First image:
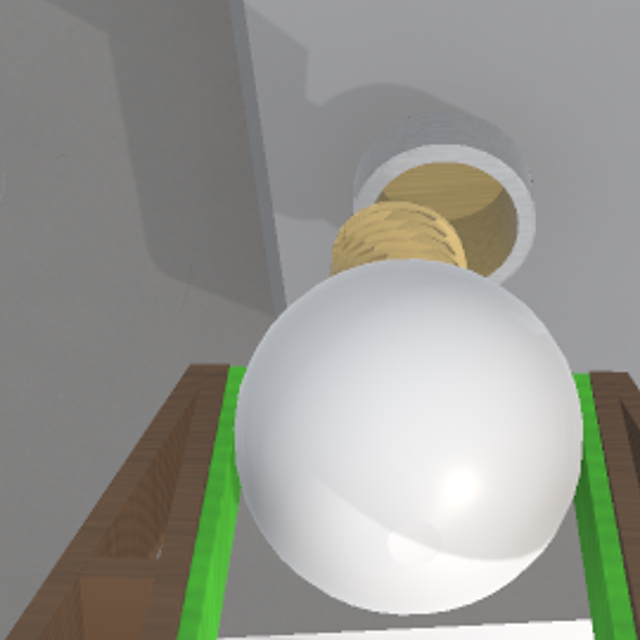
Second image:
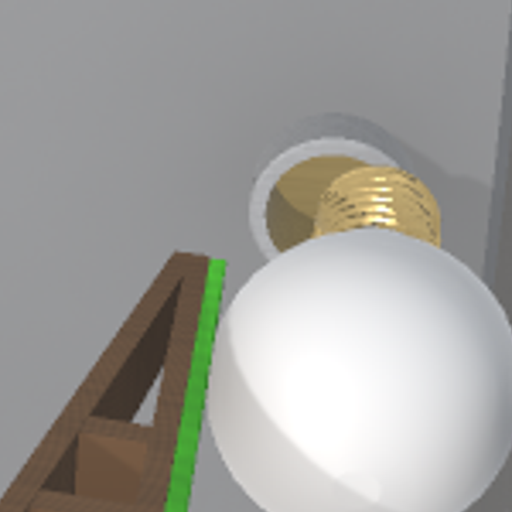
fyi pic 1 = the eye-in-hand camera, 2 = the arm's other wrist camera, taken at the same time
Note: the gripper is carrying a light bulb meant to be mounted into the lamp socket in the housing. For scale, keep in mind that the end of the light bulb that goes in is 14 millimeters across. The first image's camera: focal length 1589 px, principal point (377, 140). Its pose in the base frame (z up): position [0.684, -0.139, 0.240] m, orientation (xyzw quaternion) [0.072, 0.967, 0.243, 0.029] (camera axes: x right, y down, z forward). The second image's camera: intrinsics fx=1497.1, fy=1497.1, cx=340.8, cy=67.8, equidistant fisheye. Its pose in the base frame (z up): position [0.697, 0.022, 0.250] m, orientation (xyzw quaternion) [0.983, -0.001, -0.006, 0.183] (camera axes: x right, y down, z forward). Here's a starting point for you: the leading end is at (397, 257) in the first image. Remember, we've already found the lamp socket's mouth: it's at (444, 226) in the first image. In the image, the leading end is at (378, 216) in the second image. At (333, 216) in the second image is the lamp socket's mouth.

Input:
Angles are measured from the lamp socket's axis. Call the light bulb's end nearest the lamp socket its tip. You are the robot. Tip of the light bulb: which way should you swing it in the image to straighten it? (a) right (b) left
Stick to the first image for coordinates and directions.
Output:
a
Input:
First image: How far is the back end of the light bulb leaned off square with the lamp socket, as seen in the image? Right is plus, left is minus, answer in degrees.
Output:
2°
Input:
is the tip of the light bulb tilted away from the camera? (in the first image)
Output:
yes
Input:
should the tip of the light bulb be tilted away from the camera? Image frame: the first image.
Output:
no
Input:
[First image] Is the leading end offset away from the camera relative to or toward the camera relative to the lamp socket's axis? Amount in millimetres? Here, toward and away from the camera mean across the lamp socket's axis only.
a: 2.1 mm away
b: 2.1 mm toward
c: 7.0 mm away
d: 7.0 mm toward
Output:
a
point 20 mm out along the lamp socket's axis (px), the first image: (447, 339)
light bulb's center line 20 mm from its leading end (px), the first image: (403, 361)
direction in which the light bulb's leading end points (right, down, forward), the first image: [-0.02, -0.41, 0.91]
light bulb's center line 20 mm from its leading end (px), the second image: (370, 318)
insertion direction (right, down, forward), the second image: [0.01, -0.36, 0.93]
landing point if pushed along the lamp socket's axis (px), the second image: (378, 205)
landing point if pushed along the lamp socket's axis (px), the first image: (397, 243)
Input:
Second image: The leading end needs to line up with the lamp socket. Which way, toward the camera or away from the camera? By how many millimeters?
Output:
1.4 mm away
